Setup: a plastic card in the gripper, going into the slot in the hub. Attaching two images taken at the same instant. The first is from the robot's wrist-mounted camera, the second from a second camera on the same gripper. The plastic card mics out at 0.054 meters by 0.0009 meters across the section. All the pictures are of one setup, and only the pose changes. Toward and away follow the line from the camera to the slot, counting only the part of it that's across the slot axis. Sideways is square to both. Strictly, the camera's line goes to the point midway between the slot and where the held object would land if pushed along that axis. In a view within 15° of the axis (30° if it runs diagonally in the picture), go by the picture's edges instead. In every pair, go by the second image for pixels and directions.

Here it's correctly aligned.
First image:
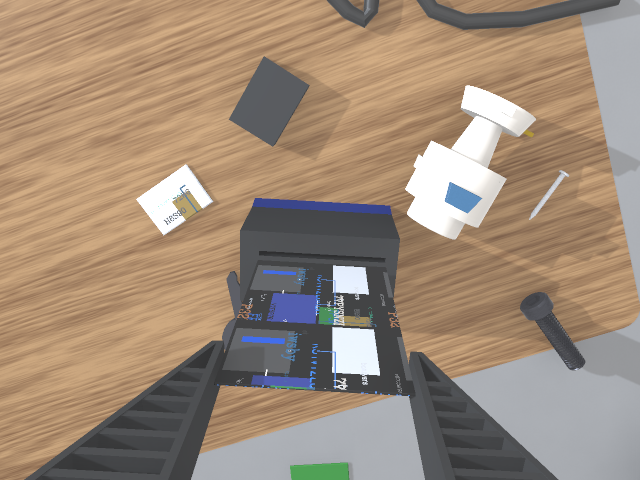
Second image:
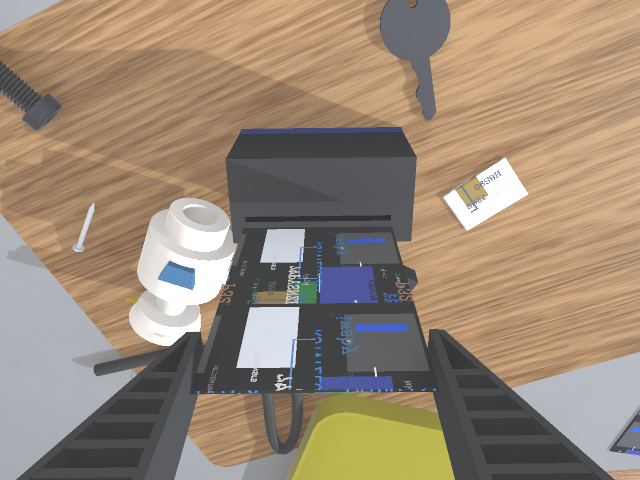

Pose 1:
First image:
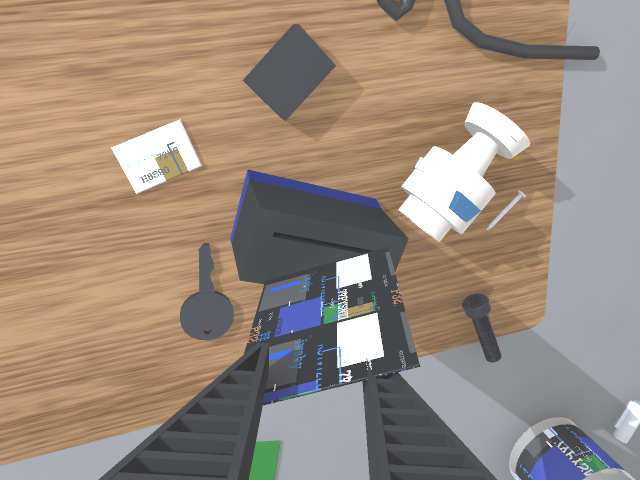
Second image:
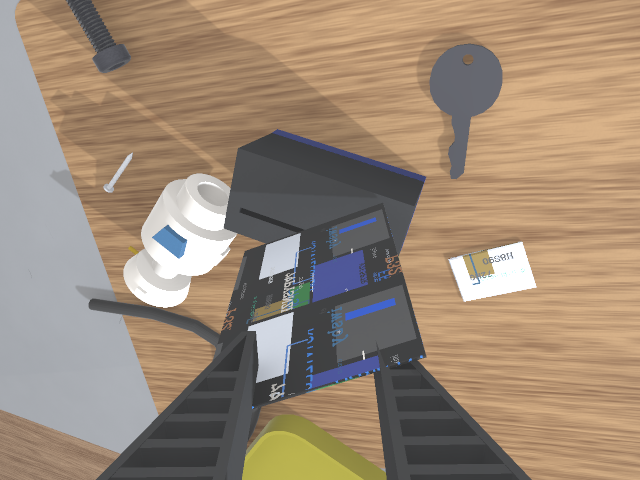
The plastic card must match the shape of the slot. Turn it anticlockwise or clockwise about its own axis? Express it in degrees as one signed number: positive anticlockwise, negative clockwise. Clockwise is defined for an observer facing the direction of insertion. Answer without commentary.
-35

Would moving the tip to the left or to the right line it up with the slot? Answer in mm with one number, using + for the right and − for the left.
-5.3

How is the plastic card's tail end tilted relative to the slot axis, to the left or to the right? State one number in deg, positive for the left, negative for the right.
-16

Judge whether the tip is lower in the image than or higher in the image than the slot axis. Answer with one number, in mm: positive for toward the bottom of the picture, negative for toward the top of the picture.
-4.9
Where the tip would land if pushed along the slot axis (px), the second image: (318,221)
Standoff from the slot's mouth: 7.4 mm

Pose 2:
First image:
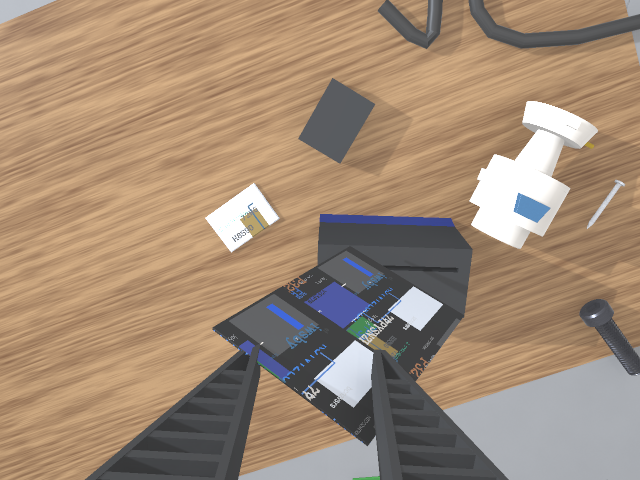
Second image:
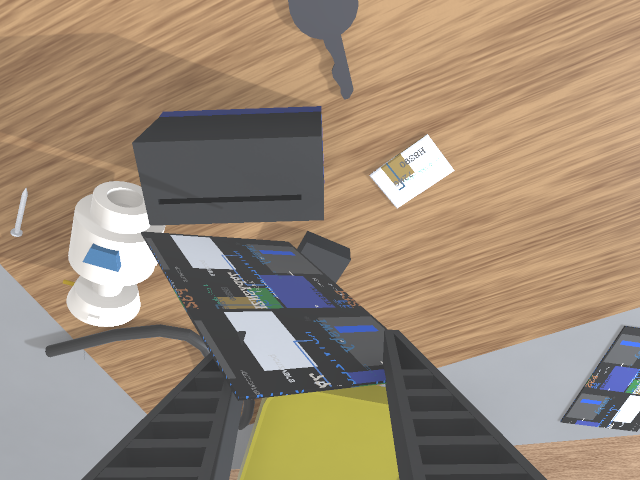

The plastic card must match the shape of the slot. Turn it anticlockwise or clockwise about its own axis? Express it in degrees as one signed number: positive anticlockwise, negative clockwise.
20

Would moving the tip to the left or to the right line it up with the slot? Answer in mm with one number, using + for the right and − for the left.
-1.8

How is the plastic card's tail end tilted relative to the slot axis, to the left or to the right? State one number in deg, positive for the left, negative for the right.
-26

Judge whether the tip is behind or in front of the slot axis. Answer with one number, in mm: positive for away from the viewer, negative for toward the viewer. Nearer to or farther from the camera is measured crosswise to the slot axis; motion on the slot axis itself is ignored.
3.7
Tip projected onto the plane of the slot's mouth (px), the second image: (231,209)
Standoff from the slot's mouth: 23.9 mm

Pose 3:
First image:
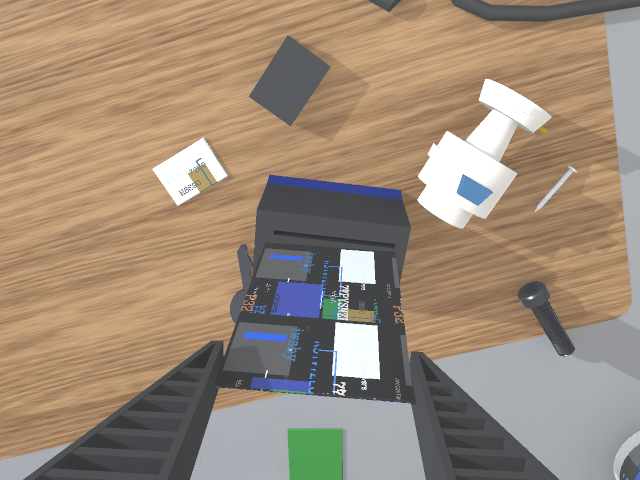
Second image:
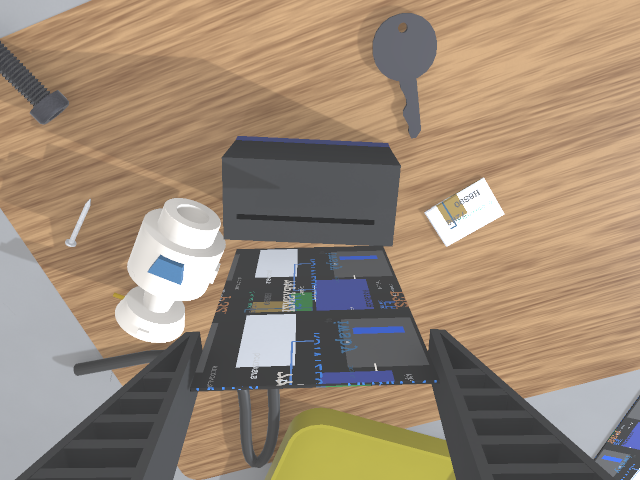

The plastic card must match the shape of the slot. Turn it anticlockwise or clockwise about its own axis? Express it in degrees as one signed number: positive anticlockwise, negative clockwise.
-3

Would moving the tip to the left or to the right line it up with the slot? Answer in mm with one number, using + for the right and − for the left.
-2.5

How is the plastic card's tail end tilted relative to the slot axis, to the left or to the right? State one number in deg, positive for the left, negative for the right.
-2

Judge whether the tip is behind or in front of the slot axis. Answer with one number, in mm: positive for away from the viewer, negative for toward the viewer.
4.5
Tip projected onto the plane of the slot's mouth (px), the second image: (311,230)
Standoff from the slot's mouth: 19.0 mm

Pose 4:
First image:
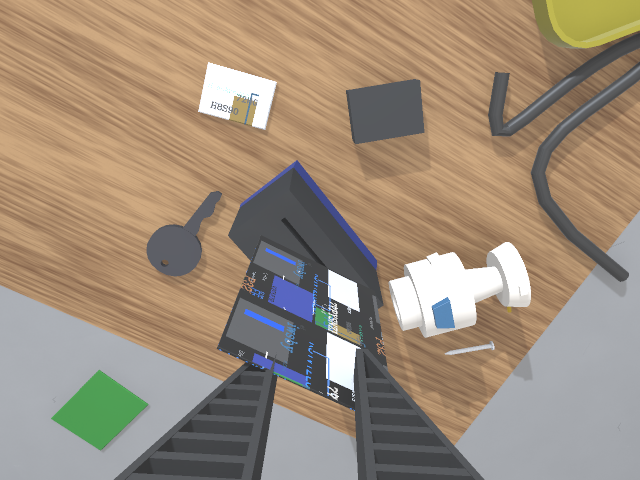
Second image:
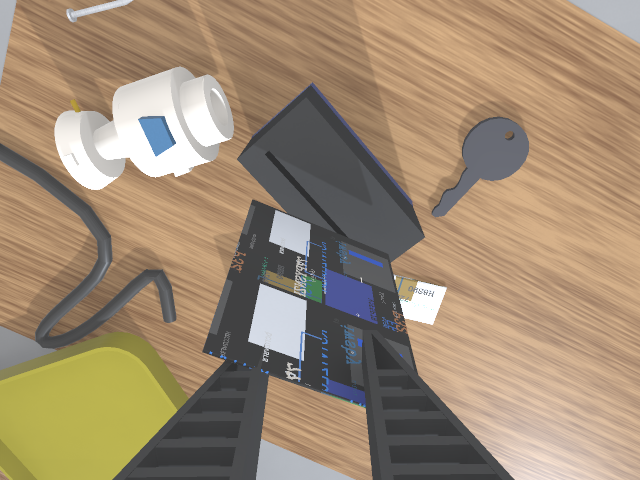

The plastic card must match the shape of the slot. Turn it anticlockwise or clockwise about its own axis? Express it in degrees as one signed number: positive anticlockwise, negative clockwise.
-25

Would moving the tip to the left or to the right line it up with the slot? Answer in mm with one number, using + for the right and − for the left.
-2.3

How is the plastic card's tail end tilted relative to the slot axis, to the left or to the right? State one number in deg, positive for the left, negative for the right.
-2

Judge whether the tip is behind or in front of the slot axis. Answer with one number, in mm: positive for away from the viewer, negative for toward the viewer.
4.6
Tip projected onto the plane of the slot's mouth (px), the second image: (322,219)
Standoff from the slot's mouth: 8.8 mm

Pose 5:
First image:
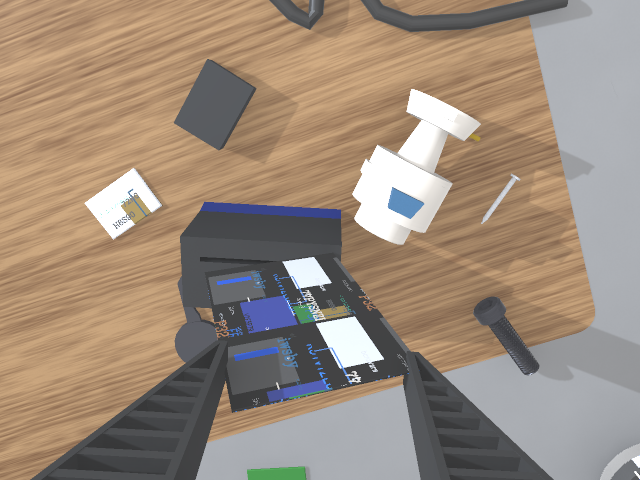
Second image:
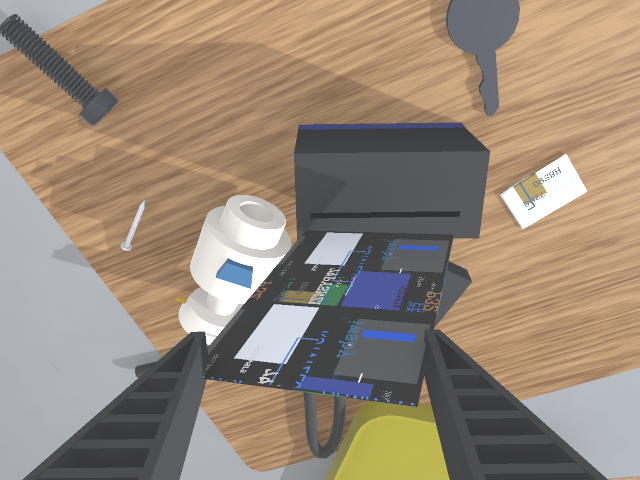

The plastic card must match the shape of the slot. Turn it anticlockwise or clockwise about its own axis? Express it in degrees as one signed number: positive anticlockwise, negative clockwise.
-5

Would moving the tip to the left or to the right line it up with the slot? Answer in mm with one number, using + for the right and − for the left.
4.6

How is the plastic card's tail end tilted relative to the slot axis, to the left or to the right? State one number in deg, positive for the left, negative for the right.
17

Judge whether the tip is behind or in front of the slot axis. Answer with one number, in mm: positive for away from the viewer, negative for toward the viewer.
2.6
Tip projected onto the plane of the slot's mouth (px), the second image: (374,224)
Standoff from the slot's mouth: 8.2 mm
